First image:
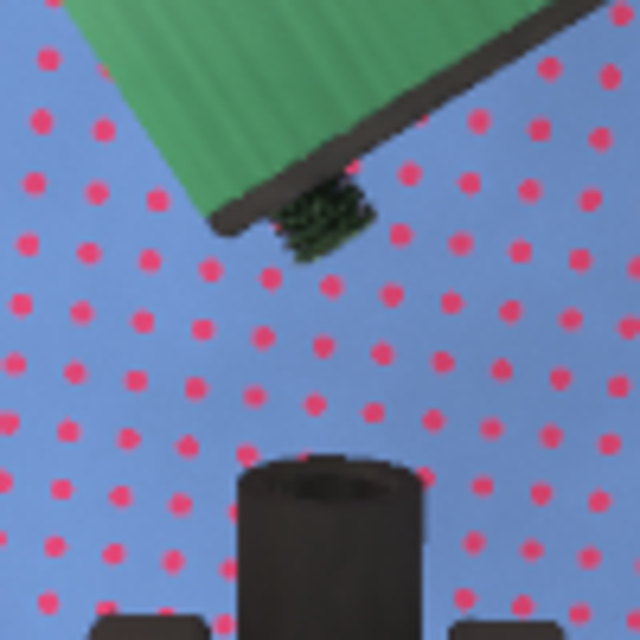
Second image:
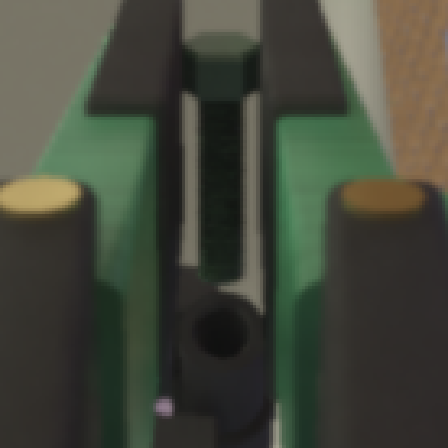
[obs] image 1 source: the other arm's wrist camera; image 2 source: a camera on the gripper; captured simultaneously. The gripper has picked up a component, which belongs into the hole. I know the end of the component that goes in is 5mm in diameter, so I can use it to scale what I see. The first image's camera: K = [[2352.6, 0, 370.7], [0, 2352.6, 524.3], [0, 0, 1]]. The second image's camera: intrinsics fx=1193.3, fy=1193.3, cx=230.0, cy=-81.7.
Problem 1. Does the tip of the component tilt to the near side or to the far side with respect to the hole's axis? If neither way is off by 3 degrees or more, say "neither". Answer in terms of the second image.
Near side
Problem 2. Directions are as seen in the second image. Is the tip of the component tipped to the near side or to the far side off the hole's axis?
Near side
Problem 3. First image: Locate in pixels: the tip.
(337, 240)
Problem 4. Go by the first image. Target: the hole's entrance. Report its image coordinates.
(331, 481)
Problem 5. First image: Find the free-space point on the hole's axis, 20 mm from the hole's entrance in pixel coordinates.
(337, 76)
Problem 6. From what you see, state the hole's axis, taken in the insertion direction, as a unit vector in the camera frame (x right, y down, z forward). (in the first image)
[-0.02, 0.95, 0.30]
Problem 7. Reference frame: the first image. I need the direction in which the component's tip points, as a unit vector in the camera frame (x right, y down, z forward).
[0.52, 0.81, 0.26]
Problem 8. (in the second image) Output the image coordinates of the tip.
(221, 274)
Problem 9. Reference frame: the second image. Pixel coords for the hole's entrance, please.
(222, 330)
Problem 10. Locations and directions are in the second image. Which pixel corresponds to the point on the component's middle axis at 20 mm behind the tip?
(220, 87)
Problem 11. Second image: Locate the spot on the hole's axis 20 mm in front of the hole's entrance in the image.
(221, 231)
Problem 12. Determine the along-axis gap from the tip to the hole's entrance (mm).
12 mm
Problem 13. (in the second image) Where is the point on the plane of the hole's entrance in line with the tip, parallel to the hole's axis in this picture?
(222, 332)
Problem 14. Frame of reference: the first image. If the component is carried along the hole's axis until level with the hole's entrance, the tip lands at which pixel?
(333, 481)
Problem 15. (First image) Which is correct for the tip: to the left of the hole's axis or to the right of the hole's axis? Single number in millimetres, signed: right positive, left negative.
0
